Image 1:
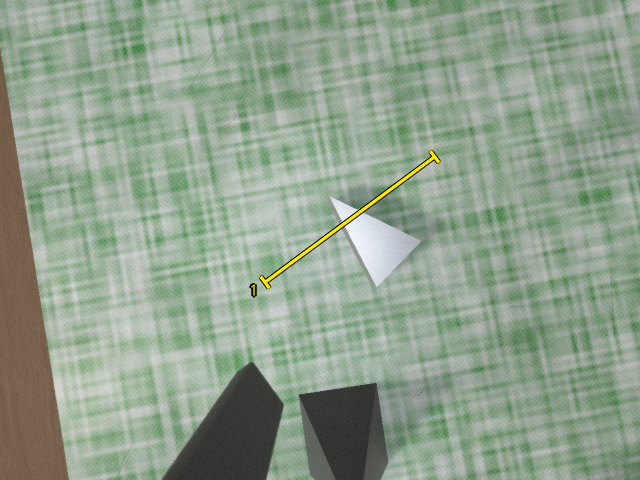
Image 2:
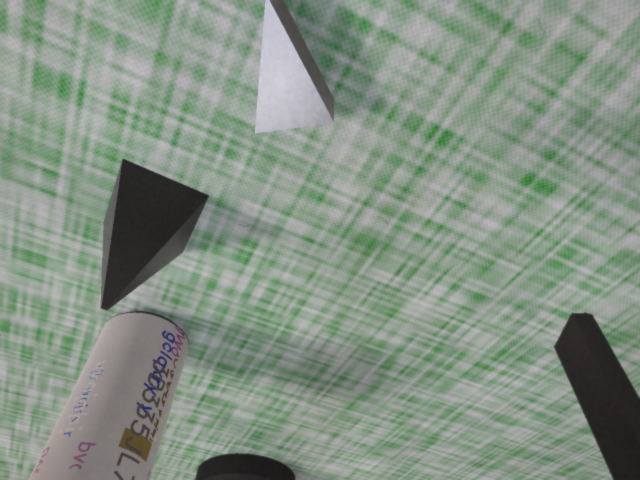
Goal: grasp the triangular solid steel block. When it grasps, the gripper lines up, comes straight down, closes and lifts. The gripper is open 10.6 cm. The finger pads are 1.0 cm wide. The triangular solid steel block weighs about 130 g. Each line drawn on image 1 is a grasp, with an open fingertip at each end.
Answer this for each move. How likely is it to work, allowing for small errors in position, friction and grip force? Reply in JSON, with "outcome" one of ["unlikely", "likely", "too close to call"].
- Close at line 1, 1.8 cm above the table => {"outcome": "likely"}
